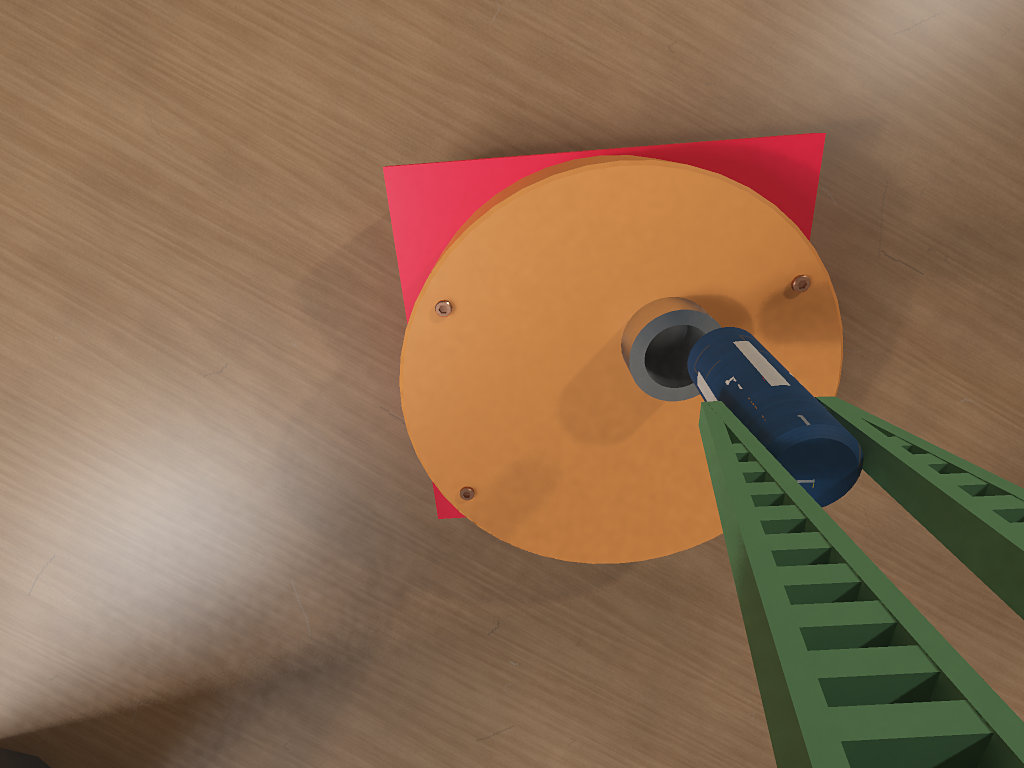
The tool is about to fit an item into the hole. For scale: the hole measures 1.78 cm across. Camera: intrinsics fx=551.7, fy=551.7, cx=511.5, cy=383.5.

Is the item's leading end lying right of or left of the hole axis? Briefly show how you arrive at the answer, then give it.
Leading end at x=722, y=358, hole at x=678, y=357
Gap along the axis ≈ 15.8 mm
Pushed straight in, it lands at x=700, y=335
Its miss has a component of 19.1 px right
Scale that way ≈ 3.86 px/mm
Offset = 19.1 / 3.86 = 4.9 mm
Answer: Right
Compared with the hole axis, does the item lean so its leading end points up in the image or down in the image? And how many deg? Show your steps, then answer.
Leading end at x=722, y=358
30 mm back along its center line: x=771, y=422
If it were straight, that would be at x=779, y=420
The difference has a component of 2.4 px down in the image
At about 4.97 px/mm, that's 2.4 / 4.97 = 0.5 mm
Its tail end leans asin(0.5 / 30) = 1° that way, so its leading end points up in the image
Answer: Up, 1 degree
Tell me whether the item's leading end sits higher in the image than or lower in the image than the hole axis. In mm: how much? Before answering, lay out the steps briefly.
Leading end at x=722, y=358, hole at x=678, y=357
Gap along the axis ≈ 15.8 mm
Pushed straight in, it lands at x=700, y=335
Its miss has a component of 22.0 px up in the image
Scale that way ≈ 3.65 px/mm
Offset = 22.0 / 3.65 = 6.0 mm
Answer: Higher, 6.0 mm
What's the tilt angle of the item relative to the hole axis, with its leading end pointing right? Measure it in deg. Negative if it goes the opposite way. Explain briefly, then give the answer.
Leading end at x=722, y=358
30 mm back along its center line: x=771, y=422
If it were straight, that would be at x=779, y=420
The difference has a component of 7.4 px left
At about 5.5 px/mm, that's 7.4 / 5.5 = 1.3 mm
Its tail end leans asin(1.3 / 30) = 2° that way, so its leading end points right
Answer: 2
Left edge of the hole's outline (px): x=644, y=357
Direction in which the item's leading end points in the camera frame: [0.04, -0.43, 0.90]
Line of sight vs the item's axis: 29 degrees
